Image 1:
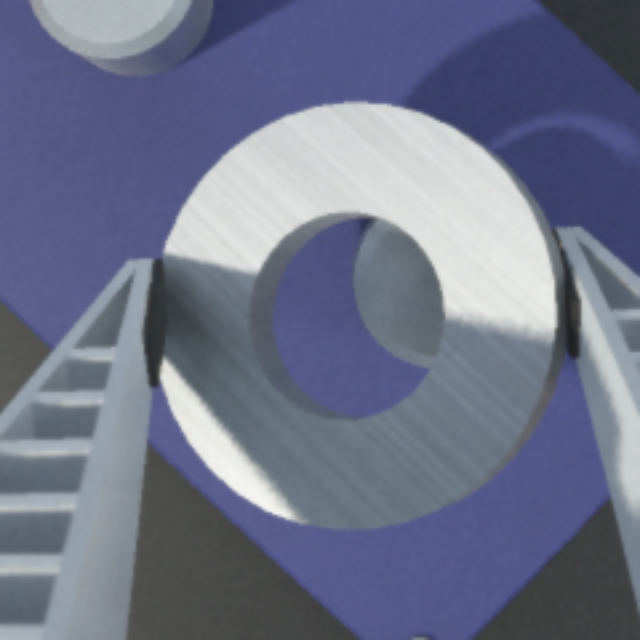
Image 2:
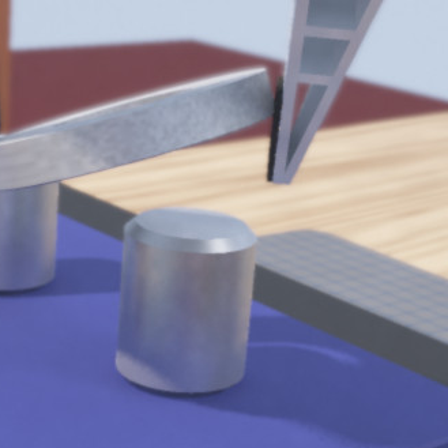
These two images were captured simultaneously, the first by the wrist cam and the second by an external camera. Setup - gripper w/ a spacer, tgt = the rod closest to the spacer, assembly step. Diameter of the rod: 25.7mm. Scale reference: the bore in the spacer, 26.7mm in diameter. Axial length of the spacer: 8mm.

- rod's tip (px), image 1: (443, 280)
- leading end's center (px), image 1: (365, 316)
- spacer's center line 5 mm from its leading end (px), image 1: (352, 316)
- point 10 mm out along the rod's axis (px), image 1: (449, 284)
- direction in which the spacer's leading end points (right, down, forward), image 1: [0.48, 0.19, 0.86]
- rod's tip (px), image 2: (191, 222)
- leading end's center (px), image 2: (134, 149)
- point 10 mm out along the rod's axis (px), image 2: (195, 172)
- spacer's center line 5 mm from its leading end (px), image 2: (127, 123)
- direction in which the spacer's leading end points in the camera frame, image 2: [0.25, 0.94, 0.21]
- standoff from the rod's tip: 14.0 mm
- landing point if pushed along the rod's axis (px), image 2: (129, 221)
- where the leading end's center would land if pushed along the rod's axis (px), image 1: (363, 309)
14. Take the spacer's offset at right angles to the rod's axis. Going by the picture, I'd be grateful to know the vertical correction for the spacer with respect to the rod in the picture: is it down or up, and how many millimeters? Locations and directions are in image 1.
Up, 4.0 mm
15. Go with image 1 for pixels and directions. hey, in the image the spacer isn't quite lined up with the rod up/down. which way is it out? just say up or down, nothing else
down
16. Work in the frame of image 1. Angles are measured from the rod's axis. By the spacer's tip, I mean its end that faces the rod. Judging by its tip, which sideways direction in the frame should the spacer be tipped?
Left
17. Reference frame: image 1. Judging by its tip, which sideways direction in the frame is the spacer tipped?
Right
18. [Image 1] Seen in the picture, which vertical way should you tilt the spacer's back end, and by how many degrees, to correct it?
Down, 5.2°
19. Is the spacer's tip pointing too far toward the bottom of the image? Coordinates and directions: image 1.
Yes
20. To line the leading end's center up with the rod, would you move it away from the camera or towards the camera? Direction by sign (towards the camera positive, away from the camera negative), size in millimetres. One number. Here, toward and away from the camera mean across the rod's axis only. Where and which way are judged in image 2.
-2.7
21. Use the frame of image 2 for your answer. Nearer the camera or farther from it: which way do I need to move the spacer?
Farther from it.
